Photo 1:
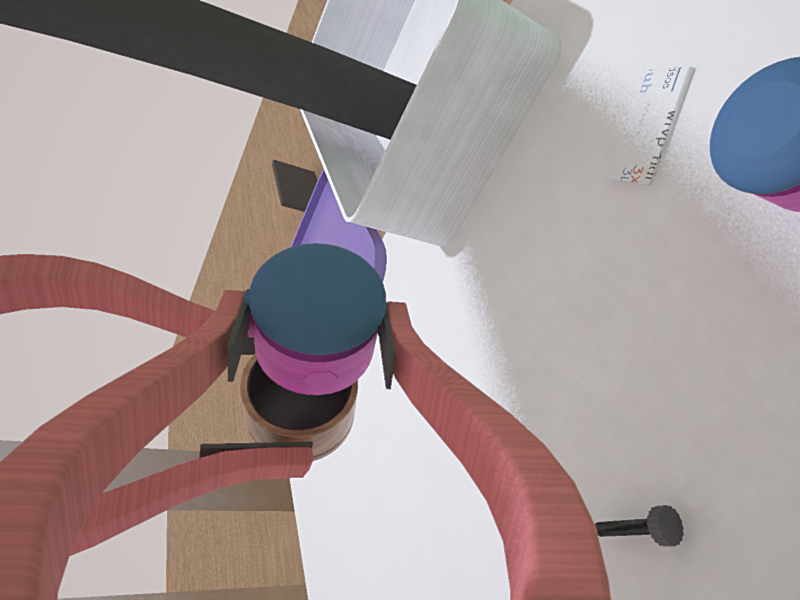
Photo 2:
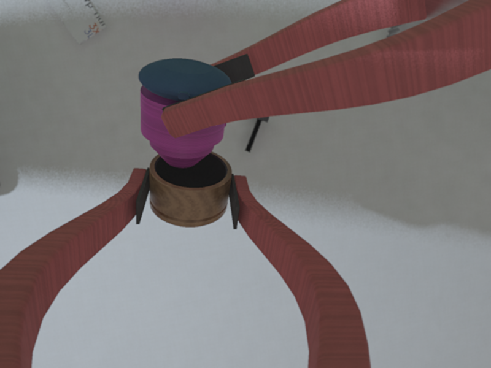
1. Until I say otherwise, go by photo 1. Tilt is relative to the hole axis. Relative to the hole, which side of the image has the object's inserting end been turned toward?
Left

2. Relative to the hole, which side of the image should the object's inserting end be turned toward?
Right

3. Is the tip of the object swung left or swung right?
It's swung left.

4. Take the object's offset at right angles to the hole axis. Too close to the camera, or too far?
Too far.

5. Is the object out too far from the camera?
Yes

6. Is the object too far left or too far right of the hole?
right
